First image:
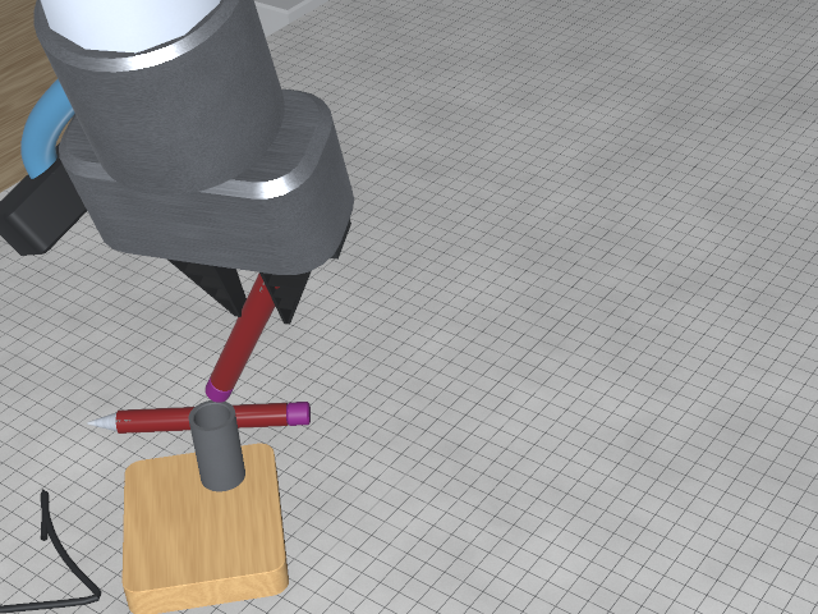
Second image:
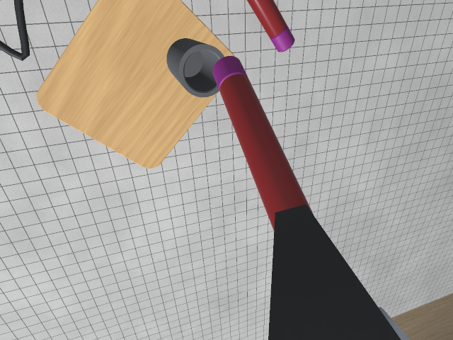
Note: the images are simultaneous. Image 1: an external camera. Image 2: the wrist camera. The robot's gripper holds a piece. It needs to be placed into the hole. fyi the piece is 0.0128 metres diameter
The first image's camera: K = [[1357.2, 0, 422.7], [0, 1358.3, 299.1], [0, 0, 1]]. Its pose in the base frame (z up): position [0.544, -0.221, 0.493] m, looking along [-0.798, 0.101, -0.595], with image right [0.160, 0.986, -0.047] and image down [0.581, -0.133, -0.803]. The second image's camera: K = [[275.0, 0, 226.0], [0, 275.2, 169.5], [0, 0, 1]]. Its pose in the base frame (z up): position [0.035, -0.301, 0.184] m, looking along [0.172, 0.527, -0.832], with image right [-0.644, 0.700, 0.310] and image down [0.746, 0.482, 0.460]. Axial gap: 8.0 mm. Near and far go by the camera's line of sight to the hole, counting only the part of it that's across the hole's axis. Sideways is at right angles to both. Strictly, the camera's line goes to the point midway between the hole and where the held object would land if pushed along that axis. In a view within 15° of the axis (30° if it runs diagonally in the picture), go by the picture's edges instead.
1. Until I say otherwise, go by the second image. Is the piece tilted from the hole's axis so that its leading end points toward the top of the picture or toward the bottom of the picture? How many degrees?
up, 25 degrees
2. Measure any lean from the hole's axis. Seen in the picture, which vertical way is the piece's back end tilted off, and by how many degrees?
Down, 25°
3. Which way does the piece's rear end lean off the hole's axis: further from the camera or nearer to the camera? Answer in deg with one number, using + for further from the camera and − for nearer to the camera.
16
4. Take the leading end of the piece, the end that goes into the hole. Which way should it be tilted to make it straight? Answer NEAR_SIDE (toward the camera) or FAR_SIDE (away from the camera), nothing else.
FAR_SIDE
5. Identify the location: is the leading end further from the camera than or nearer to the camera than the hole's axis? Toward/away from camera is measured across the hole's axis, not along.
further
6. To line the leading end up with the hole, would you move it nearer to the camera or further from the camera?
nearer
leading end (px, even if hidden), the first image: (217, 391)
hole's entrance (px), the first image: (211, 415)
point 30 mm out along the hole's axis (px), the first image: (203, 367)
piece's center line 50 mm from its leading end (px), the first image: (243, 339)
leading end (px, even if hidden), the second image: (226, 67)
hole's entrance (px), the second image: (204, 71)
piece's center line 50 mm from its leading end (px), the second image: (267, 163)
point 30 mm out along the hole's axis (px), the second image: (224, 85)
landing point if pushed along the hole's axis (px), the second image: (220, 64)
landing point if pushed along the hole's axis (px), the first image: (219, 404)
